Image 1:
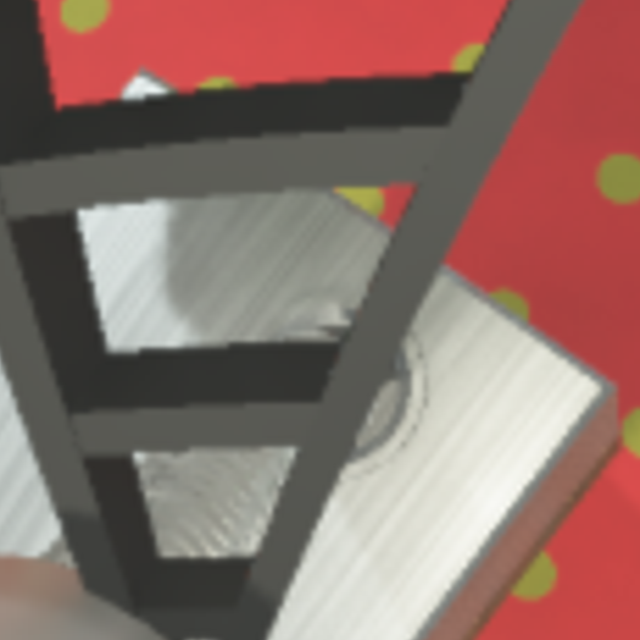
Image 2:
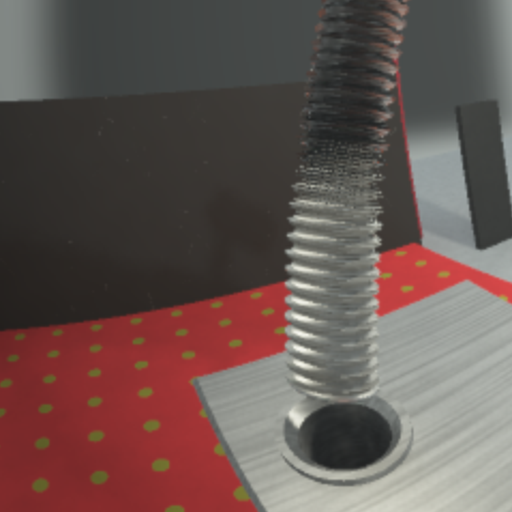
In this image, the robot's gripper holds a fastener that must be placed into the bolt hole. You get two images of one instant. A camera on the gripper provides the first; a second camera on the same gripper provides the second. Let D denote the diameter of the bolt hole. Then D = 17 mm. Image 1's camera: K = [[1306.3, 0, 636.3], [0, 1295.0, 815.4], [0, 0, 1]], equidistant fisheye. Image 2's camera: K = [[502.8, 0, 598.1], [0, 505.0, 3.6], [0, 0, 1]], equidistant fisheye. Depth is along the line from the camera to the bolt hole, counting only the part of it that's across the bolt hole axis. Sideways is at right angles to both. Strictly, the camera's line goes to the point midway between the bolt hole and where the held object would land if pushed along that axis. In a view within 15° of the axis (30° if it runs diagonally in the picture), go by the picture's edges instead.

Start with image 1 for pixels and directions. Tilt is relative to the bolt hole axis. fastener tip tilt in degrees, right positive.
1.6
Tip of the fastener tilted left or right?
Right
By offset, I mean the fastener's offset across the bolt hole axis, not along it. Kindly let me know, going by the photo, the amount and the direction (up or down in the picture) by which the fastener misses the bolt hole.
Down, 1.7 mm
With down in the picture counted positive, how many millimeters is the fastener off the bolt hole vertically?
1.7 mm
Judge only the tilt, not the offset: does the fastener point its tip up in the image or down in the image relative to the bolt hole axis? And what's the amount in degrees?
up, 22.9°
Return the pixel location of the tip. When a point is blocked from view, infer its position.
(313, 391)
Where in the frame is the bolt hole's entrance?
(330, 386)
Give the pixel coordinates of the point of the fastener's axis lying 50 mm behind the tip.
(174, 550)
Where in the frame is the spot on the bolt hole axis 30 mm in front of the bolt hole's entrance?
(266, 351)
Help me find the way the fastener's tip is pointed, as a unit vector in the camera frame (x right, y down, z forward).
[0.02, -0.56, 0.83]
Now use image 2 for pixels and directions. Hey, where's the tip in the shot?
(332, 385)
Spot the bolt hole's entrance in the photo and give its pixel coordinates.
(341, 427)
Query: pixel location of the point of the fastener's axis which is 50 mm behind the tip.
(349, 92)
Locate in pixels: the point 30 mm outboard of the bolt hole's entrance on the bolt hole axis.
(299, 288)
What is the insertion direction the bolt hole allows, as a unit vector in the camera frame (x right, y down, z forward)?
[-0.01, 1.00, 0.01]
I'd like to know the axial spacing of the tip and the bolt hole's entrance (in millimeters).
9.1 mm
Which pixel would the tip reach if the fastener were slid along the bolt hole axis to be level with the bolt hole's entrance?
(345, 421)
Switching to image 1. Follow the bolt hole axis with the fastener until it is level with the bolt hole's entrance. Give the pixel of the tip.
(330, 400)
